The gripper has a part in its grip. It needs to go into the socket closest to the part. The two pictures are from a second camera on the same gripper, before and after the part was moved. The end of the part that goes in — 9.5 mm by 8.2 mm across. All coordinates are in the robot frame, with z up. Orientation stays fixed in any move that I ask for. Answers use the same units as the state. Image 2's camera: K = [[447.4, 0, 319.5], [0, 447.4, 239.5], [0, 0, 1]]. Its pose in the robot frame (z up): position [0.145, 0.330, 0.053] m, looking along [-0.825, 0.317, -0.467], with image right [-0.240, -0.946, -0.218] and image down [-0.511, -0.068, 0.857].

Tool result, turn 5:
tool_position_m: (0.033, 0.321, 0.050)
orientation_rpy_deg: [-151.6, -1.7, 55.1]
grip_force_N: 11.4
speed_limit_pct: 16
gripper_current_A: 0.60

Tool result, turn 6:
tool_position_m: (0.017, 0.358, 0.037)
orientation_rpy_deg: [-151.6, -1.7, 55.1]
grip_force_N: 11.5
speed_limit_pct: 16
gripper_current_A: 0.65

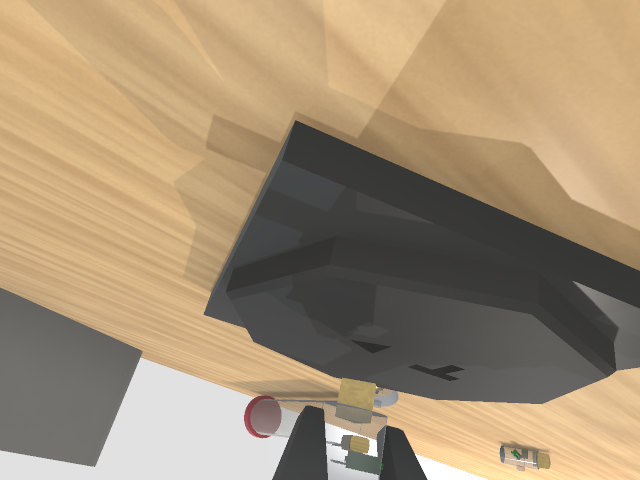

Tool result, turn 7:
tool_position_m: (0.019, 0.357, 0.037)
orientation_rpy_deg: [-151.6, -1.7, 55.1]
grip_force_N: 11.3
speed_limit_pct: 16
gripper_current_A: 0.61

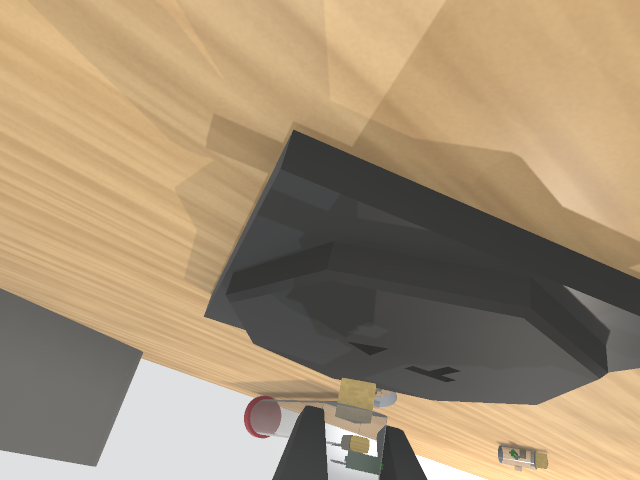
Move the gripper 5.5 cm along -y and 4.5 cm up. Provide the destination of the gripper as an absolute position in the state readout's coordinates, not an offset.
(0.019, 0.302, 0.082)
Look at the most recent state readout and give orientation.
[-151.6, -1.7, 55.1]
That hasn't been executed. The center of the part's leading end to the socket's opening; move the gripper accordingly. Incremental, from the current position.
(0.001, -0.001, -0.009)
